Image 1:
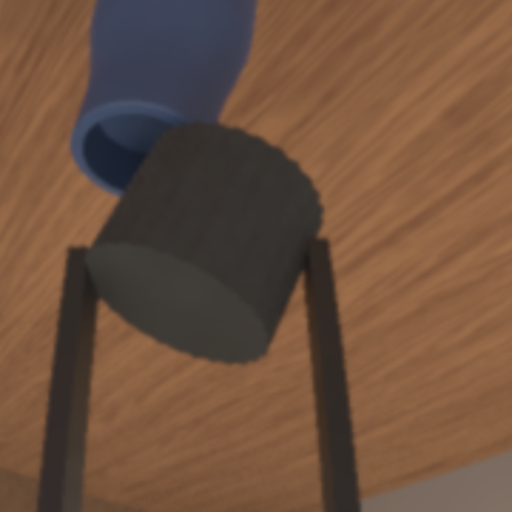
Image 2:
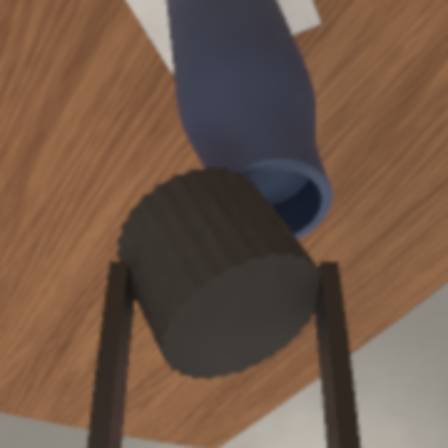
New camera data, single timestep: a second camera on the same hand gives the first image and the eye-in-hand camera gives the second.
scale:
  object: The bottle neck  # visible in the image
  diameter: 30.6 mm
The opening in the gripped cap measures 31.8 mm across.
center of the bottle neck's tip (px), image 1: [140, 157]
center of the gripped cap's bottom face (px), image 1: [235, 190]
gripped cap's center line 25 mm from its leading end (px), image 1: [183, 289]
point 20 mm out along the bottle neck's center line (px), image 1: [122, 231]
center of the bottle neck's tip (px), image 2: [273, 207]
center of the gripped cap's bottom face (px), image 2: [192, 232]
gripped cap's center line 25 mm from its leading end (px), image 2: [237, 306]
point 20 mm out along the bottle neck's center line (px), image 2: [287, 269]
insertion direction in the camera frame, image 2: [-0.12, -0.80, 0.59]
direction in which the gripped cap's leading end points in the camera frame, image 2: [-0.42, -0.70, 0.58]
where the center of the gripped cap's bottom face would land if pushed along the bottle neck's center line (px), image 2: [189, 211]
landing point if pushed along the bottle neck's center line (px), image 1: [238, 165]

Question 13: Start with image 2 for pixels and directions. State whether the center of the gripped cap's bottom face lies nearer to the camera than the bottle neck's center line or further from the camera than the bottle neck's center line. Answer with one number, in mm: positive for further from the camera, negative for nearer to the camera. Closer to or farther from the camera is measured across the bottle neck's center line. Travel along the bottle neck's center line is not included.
-3.9

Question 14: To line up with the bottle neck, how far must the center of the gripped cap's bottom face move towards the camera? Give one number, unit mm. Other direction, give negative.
-3.9

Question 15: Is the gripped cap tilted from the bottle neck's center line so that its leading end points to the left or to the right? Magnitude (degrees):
left, 18 deg

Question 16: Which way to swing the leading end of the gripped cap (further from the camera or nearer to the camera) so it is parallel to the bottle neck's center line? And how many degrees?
nearer, 1 deg
